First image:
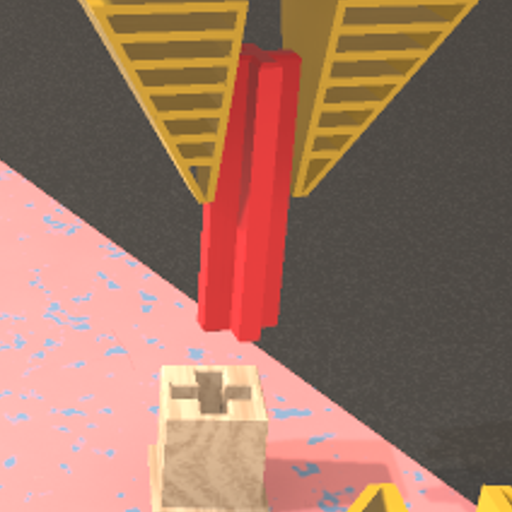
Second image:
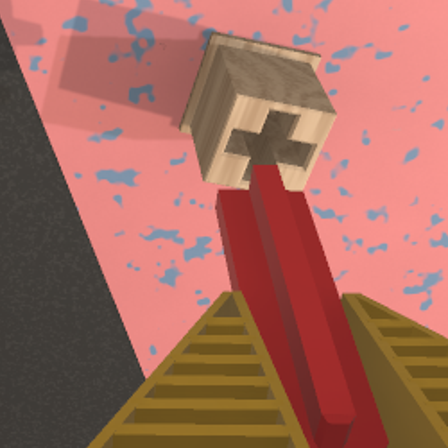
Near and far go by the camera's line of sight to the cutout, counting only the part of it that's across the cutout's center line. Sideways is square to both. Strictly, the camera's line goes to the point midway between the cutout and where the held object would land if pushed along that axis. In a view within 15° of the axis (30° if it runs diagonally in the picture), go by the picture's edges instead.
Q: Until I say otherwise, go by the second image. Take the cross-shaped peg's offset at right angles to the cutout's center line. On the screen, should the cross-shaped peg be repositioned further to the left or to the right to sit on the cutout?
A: It should be repositioned further to the right.

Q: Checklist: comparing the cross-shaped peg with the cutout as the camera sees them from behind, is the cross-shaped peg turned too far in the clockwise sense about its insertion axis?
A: No

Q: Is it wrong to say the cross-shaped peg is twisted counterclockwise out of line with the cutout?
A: No

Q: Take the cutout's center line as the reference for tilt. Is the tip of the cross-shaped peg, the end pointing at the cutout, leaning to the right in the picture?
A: Yes

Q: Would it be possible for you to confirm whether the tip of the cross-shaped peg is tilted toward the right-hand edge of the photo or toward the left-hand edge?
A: It is tilted toward the right-hand edge.

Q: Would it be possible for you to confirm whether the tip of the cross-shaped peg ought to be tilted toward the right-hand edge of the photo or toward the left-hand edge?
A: It ought to be tilted toward the left-hand edge.

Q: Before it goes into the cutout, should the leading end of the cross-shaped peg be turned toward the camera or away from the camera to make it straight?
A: away
